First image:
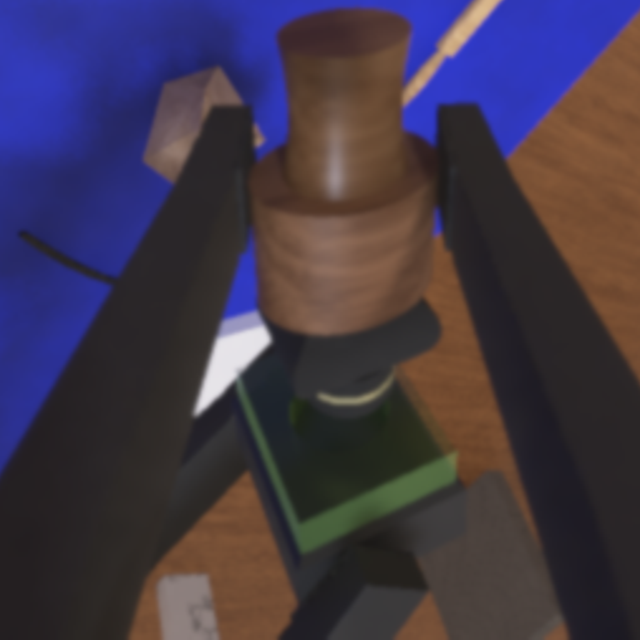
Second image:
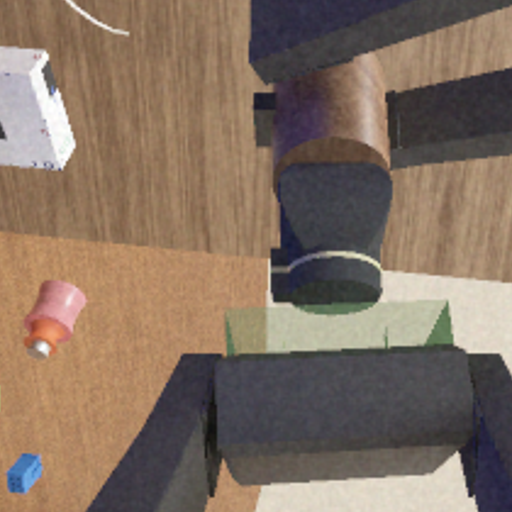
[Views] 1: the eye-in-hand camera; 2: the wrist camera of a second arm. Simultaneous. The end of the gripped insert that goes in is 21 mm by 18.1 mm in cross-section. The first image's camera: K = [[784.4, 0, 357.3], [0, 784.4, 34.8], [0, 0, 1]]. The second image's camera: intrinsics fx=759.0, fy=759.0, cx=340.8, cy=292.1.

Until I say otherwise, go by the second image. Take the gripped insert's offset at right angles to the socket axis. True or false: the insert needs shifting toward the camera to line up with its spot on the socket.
True
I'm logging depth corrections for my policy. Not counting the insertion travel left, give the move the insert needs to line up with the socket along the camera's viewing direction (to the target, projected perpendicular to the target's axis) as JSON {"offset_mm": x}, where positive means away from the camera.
{"offset_mm": -1.8}
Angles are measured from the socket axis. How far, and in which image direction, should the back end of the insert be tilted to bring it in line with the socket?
2° to the left
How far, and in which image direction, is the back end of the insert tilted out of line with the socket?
2° to the right
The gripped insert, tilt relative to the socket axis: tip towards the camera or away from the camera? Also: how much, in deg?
2° towards
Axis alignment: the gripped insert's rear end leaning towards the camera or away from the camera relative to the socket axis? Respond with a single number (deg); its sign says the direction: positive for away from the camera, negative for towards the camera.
2
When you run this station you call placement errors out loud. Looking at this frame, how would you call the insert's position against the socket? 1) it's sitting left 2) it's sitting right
2
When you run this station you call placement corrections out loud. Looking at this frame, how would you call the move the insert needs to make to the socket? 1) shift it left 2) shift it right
1
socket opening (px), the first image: (339, 407)
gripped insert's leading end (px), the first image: (347, 378)
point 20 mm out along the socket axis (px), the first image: (334, 330)
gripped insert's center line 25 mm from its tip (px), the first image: (346, 278)
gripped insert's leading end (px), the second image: (334, 298)
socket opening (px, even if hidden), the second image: (333, 334)
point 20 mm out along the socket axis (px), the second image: (326, 236)
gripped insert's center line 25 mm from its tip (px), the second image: (331, 184)
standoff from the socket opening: 7.7 mm
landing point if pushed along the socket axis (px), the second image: (337, 337)
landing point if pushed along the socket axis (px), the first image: (348, 407)
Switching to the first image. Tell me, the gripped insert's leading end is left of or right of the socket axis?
right
